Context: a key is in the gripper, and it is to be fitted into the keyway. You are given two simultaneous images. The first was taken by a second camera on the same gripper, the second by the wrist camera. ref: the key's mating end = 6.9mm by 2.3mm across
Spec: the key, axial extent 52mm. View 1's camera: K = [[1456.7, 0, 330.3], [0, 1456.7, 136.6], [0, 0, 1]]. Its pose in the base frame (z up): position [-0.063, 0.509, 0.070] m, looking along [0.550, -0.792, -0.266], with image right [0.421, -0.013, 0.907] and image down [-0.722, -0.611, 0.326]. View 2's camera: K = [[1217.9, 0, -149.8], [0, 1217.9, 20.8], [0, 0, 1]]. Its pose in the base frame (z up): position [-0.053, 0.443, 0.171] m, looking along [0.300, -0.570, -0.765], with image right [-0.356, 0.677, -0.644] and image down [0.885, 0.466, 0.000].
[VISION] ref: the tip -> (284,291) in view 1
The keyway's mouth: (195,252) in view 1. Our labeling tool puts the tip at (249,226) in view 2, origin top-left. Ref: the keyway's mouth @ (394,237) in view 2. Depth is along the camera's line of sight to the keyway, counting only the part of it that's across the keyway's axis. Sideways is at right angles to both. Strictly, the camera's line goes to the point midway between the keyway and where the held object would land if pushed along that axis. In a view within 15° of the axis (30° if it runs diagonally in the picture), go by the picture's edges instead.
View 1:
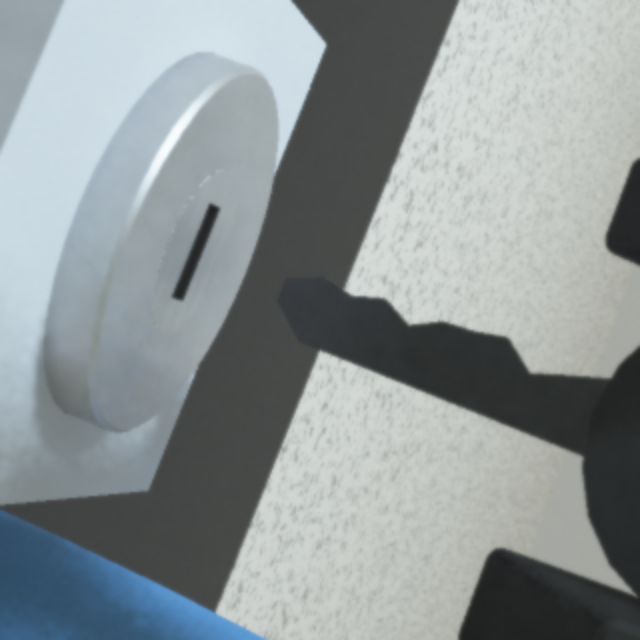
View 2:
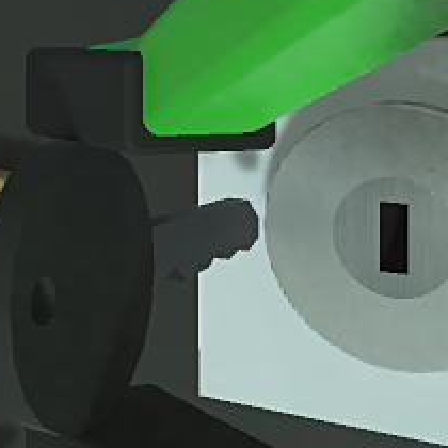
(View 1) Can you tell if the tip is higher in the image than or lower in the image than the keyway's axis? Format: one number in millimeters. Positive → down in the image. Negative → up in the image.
0.3
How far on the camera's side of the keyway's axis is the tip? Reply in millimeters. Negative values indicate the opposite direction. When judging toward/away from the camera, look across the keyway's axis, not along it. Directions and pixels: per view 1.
-14.3
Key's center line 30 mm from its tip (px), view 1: (633,428)
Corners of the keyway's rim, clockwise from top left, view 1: (209,201), (220,208), (182,301), (170,297)
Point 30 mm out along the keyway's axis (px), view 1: (582,404)
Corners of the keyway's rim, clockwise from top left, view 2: (379,201), (408,203), (409,274), (380,271)
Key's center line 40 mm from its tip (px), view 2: (67,285)
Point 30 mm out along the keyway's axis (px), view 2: (290,284)
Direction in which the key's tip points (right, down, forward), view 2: [0.64, 0.00, 0.76]
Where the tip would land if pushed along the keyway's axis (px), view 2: (261,222)
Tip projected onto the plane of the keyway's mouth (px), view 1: (246,275)
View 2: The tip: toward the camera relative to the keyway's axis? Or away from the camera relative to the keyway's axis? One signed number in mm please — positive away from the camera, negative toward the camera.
12.8
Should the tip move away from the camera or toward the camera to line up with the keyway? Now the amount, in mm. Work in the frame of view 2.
Toward, 12.8 mm
